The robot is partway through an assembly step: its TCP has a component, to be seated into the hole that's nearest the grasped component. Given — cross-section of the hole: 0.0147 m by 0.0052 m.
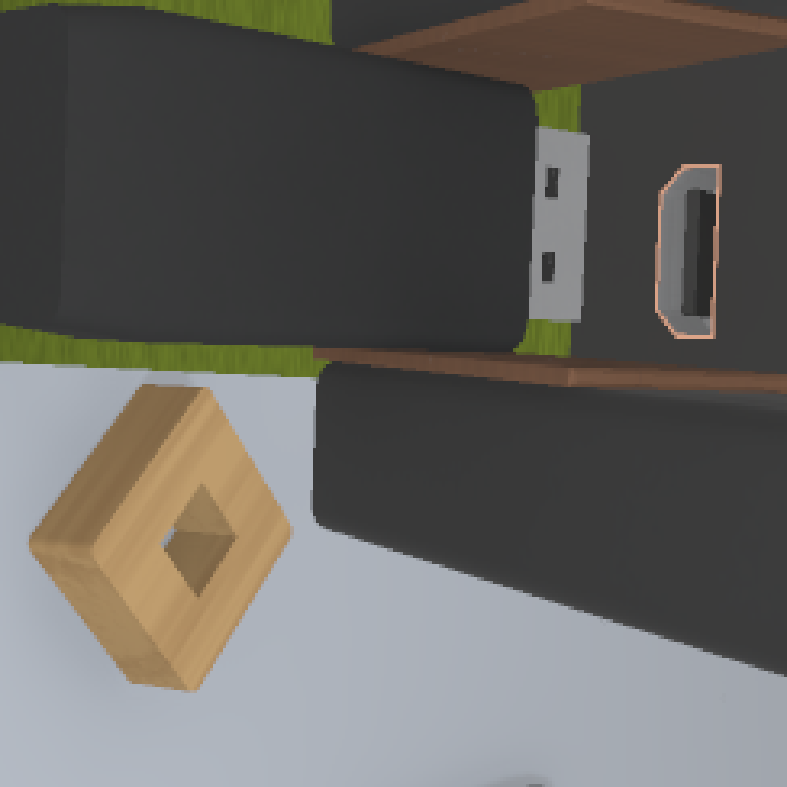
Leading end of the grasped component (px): (564, 229)
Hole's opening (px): (687, 251)
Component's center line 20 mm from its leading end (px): (372, 207)
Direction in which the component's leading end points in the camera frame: [0.66, -0.02, 0.75]
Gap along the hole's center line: 24 mm
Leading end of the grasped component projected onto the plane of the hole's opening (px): (687, 251)
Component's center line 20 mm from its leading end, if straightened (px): (426, 203)

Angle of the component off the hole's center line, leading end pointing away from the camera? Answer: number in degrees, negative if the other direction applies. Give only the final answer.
-13

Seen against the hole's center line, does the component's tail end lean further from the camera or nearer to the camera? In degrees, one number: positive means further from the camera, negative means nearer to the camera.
13

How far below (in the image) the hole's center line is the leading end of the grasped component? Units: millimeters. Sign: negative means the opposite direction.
0

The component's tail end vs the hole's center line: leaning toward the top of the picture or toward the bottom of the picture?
Down

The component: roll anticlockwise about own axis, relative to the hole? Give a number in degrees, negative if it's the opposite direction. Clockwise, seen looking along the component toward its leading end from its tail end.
-1

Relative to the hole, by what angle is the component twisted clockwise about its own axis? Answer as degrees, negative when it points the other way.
1

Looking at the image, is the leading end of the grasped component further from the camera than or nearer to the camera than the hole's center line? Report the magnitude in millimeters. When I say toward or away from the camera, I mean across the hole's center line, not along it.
0 mm
